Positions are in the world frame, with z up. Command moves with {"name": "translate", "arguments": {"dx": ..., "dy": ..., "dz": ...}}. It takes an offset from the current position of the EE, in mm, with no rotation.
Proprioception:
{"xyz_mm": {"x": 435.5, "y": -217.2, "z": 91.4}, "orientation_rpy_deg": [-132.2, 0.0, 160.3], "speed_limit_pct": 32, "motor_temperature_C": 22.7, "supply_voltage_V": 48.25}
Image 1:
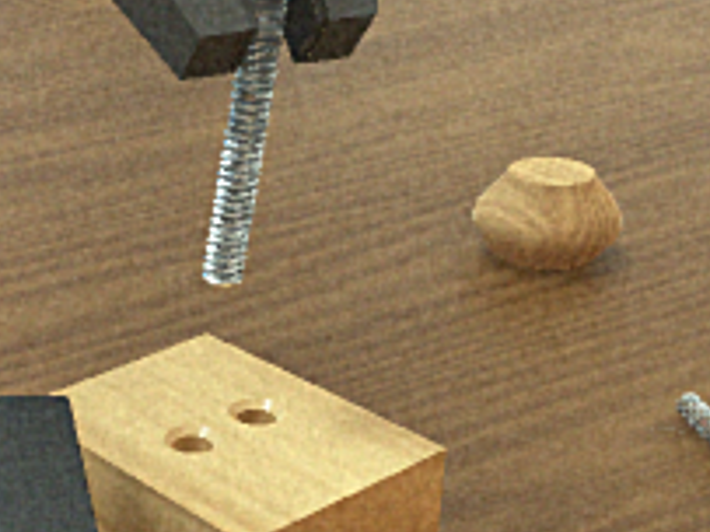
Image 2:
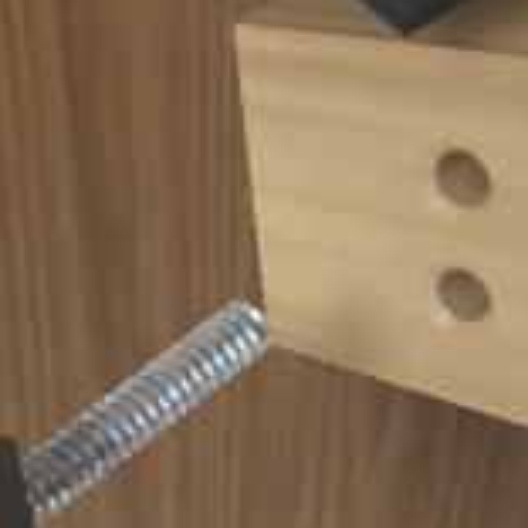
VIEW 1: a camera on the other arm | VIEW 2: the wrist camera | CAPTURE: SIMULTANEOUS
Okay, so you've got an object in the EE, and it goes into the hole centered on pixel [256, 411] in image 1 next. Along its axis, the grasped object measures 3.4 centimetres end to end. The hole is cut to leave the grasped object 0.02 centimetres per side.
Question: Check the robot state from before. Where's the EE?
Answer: {"x": 435.5, "y": -217.2, "z": 91.4}

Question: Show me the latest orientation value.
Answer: [-132.2, 0.0, 160.3]

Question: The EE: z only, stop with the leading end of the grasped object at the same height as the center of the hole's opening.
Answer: {"name": "translate", "arguments": {"dx": 0.0, "dy": 0.0, "dz": -19.0}}
